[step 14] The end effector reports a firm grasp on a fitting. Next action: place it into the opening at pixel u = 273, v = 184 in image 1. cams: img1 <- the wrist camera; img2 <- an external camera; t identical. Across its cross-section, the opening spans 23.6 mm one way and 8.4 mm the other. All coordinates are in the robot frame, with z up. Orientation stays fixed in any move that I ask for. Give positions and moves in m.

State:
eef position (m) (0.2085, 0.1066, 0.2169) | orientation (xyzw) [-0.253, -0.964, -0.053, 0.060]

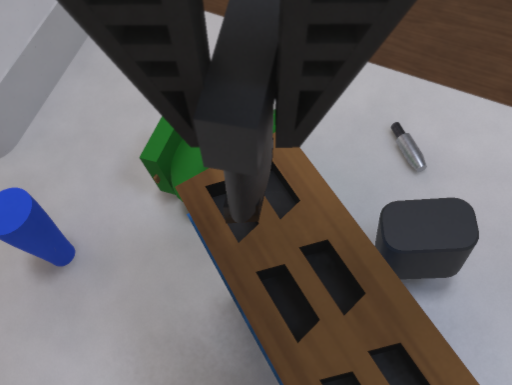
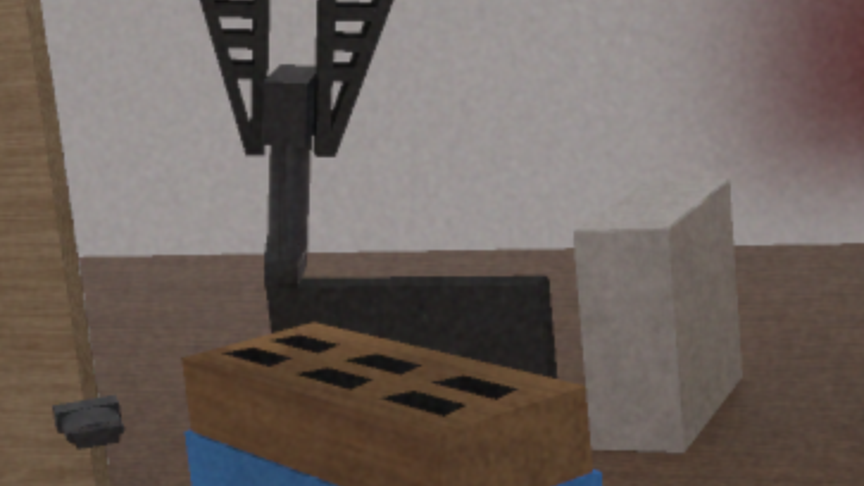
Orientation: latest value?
[-0.253, -0.964, -0.053, 0.060]
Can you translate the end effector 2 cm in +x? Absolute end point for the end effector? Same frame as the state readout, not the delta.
(0.2285, 0.1066, 0.2169)
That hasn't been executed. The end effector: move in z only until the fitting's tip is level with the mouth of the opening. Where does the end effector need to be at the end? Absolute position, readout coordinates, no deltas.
(0.2085, 0.1066, 0.1964)
